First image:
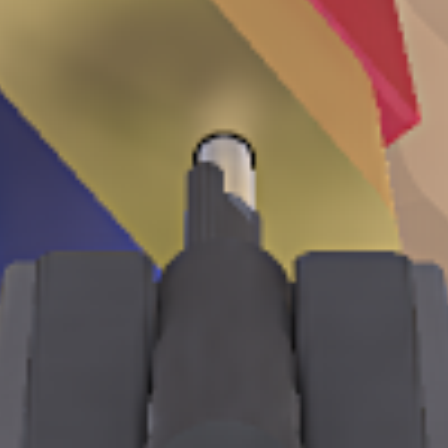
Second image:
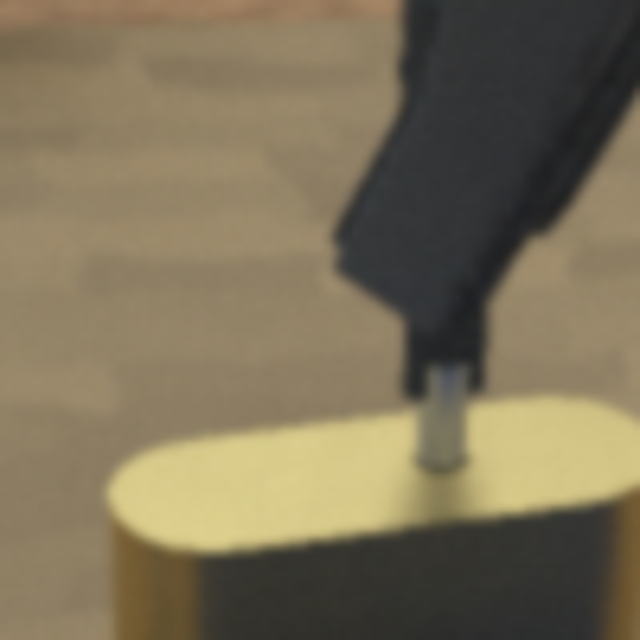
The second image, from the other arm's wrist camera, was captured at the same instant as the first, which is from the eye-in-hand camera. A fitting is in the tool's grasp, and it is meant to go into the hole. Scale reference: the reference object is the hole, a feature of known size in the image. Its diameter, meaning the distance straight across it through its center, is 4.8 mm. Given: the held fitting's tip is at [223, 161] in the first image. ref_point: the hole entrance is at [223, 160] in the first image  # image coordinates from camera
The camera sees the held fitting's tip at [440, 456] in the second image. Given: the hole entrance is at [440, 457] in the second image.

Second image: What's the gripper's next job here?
It's lined up and straight, so push it straight in.
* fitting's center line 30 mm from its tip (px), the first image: [223, 384]
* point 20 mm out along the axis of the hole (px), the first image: [223, 297]
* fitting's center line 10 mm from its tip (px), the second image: [445, 346]
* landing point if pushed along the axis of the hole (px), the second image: [440, 457]
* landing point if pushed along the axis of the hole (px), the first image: [223, 160]
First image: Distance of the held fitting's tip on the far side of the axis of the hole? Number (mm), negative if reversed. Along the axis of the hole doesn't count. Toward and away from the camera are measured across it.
0
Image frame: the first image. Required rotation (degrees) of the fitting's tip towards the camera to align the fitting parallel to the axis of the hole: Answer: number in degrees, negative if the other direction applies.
0
